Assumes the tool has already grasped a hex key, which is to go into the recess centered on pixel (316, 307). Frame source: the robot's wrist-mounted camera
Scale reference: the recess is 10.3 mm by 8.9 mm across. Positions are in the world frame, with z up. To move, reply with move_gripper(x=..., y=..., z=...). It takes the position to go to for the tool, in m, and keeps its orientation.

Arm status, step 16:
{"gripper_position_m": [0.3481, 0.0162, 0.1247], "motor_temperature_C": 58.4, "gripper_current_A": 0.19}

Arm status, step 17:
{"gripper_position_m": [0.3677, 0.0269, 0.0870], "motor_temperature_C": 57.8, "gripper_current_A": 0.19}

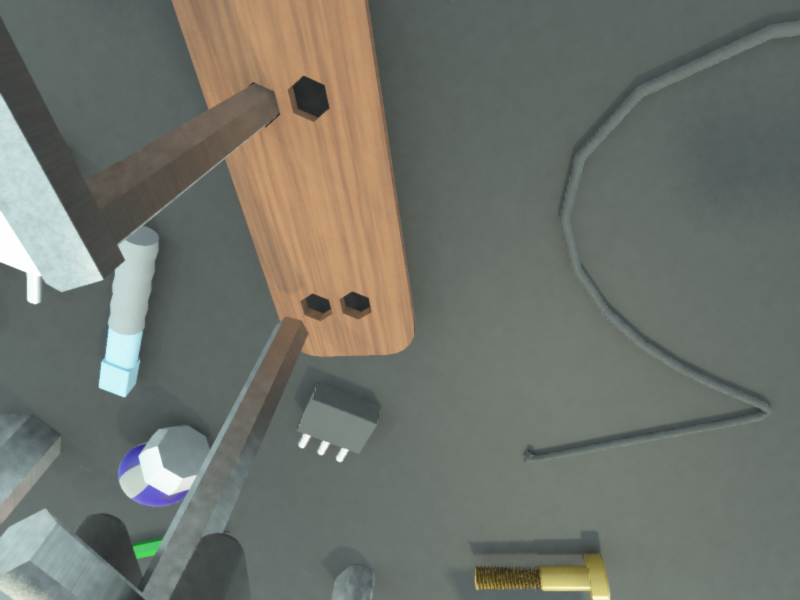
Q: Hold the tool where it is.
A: move_gripper(x=0.3677, y=0.0269, z=0.0870)
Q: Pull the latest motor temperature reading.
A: 57.8 C
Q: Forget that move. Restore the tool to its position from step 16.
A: move_gripper(x=0.3481, y=0.0162, z=0.1247)
